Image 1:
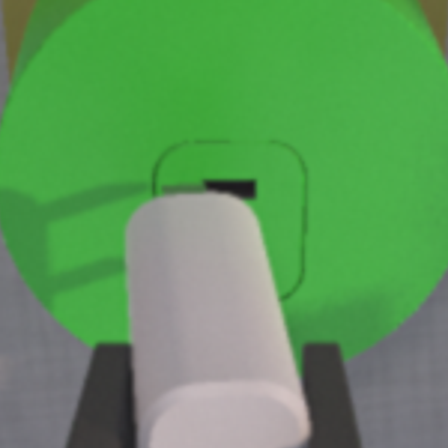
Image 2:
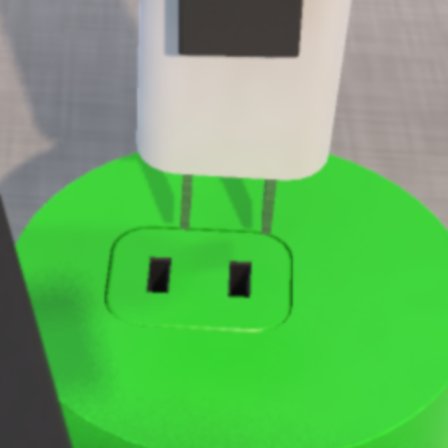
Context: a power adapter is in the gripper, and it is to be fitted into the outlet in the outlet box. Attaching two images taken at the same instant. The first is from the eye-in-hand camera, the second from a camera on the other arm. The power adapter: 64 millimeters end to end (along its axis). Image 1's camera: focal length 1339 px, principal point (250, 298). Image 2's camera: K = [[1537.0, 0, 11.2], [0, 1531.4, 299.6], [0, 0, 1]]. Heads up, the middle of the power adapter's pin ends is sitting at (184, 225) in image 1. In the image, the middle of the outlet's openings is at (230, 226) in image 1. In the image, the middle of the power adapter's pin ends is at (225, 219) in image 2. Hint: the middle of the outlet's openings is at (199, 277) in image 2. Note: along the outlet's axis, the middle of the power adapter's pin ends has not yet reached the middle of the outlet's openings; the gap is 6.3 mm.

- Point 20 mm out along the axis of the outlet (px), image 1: (234, 293)
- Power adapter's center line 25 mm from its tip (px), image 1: (197, 312)
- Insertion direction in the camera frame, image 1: [-0.04, -0.53, 0.85]
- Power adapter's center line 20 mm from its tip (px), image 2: (233, 125)
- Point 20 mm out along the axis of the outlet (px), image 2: (202, 180)
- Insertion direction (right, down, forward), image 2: [0.06, 0.72, 0.70]
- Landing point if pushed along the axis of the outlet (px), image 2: (224, 248)
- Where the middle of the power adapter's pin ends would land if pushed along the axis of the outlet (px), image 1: (184, 206)

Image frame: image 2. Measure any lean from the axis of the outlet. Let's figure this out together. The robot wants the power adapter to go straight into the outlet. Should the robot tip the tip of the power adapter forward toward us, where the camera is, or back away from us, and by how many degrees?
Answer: Forward toward us, 4.1 degrees.

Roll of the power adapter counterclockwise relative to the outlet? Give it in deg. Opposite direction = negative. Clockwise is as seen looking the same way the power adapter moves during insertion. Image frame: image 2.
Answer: 0.0

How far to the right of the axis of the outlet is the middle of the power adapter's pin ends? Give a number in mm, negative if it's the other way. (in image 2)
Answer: 4

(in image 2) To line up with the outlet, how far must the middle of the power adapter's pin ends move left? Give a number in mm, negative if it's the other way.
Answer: 4

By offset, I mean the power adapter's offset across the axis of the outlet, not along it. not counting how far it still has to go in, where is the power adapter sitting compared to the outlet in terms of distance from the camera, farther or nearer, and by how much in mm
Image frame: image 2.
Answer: farther, 7 mm

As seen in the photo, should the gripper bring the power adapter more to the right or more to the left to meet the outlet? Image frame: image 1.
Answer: It should bring it more to the right.

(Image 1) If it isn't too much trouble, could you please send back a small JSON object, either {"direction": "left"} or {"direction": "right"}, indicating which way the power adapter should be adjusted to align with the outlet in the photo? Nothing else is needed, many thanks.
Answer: {"direction": "right"}
